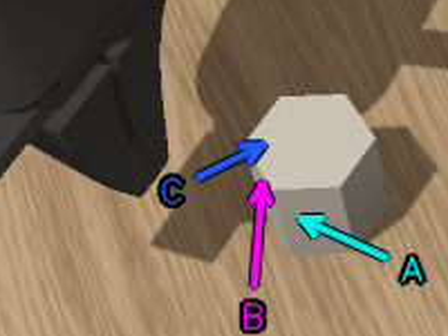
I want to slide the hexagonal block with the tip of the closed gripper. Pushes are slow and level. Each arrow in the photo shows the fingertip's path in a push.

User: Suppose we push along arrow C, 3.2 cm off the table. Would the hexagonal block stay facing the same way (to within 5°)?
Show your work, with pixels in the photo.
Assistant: The push goes from (198, 177) to (262, 145).
In the photo, it goes mostly right.
The center of mass is at (318, 175). Projected to the push's height, it's at (312, 154).
The push's line passes above the center of mass.
Pushing right, above the center of mass, turns it clockwise.
Answer: No
